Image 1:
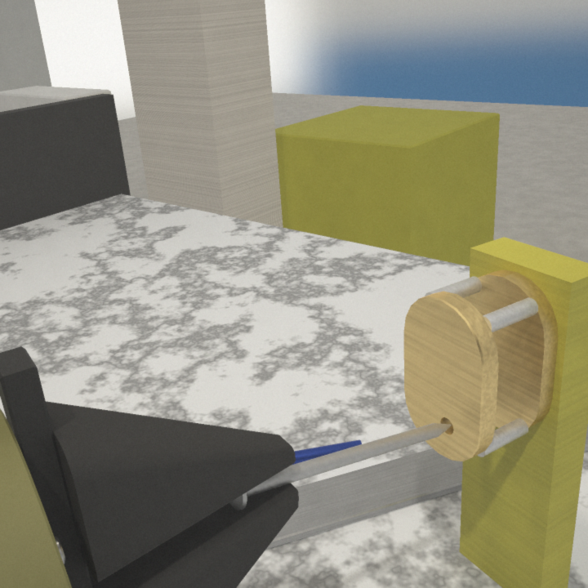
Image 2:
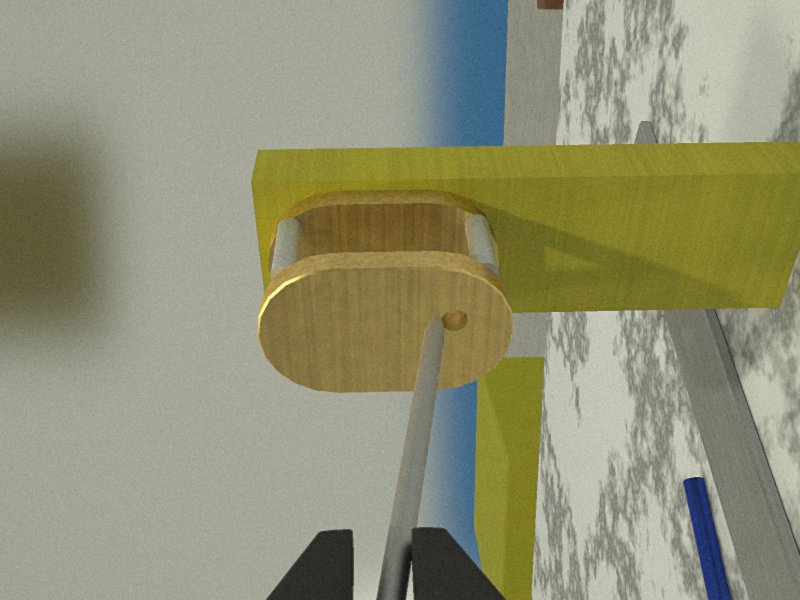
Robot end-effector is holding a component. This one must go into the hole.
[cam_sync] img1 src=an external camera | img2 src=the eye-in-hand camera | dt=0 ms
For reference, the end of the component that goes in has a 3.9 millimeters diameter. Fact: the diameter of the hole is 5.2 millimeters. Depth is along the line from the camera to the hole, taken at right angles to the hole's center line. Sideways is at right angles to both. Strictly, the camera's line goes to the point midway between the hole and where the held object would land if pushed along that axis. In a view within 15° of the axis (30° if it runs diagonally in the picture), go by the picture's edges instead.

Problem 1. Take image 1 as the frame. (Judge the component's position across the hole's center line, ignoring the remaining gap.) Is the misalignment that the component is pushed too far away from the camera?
No
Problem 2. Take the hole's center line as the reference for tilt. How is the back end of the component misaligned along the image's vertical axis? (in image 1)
Tilted up
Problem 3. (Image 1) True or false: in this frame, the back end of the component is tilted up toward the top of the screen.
True
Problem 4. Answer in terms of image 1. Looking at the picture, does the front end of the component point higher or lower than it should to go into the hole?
lower
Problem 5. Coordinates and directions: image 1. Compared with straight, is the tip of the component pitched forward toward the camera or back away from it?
The tip is pitched back away from the camera.
